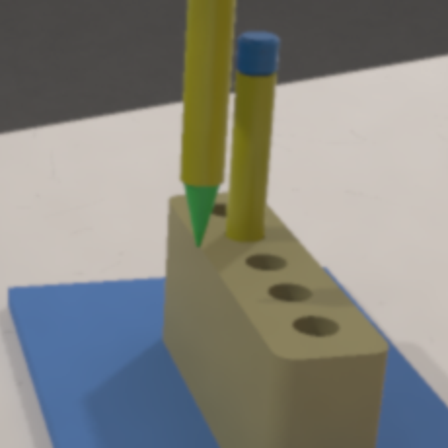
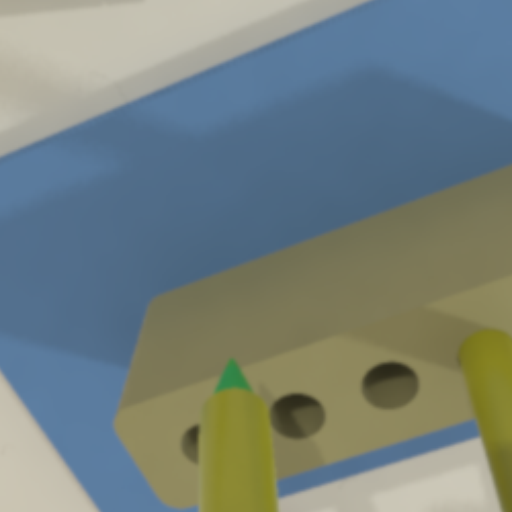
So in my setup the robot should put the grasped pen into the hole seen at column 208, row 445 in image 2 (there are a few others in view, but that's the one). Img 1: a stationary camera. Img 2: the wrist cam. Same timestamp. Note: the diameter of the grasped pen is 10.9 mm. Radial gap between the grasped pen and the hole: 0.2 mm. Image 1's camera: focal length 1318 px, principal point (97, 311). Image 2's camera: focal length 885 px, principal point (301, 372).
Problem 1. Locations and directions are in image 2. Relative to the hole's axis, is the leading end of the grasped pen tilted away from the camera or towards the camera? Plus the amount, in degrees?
Away, 1.4°

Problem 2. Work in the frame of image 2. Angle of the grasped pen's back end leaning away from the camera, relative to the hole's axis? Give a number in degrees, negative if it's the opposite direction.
-1.4

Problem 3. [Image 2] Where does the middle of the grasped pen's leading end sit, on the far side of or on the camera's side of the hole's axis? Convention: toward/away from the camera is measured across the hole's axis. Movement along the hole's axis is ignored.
Camera's side

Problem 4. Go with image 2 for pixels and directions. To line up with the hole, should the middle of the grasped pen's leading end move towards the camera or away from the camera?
Away

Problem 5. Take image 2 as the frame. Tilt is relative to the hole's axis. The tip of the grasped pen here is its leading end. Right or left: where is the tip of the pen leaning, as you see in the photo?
left

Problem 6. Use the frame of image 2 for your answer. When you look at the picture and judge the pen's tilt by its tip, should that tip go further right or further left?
The tip should go further right.
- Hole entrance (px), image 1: (316, 326)
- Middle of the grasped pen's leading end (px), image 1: (198, 246)
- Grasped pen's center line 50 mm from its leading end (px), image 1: (209, 41)
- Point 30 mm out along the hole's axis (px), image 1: (327, 210)
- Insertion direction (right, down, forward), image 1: [-0.02, 0.90, 0.43]
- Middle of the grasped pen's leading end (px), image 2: (231, 360)
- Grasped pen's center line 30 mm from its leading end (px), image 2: (236, 471)
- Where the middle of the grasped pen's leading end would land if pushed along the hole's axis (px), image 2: (237, 317)
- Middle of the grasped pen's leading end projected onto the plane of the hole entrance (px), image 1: (195, 302)
